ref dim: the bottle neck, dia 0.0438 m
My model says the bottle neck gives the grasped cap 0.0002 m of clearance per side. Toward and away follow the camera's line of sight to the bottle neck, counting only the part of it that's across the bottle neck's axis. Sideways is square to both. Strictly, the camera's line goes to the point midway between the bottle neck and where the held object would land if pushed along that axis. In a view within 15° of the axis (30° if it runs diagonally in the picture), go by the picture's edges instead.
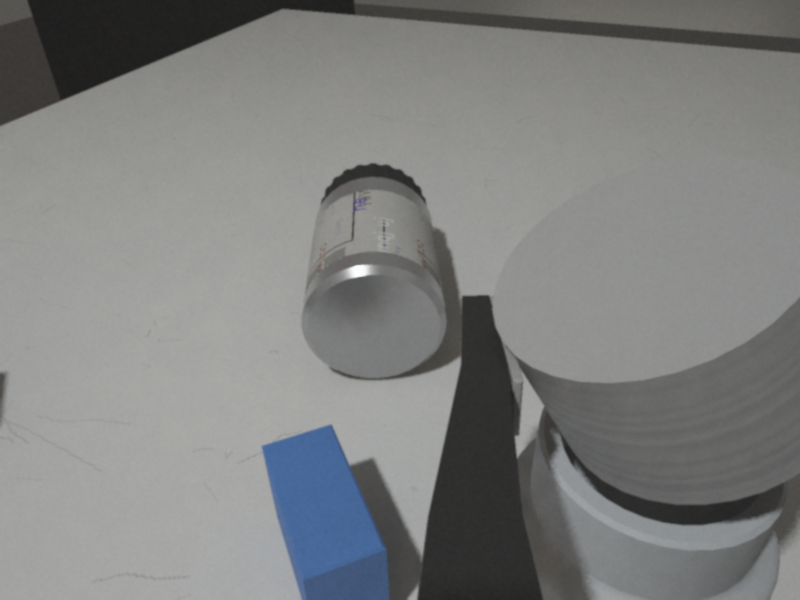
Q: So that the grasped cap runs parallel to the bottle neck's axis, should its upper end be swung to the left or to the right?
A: Right

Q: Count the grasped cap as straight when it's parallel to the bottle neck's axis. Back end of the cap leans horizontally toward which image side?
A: Left

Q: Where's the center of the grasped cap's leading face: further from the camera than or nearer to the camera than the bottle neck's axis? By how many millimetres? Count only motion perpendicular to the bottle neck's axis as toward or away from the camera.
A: 1.4 mm further

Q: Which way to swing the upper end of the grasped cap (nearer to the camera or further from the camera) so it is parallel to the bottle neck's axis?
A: Further

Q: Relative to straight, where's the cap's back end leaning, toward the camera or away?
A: It's leaning toward the camera.

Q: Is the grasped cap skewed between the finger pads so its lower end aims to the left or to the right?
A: Right
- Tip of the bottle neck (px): (658, 441)
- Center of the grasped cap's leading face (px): (691, 381)
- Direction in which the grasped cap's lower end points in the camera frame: [0.50, 0.69, 0.53]
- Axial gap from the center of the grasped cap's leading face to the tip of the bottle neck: 15.1 mm
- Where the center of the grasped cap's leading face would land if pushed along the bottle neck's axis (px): (671, 440)
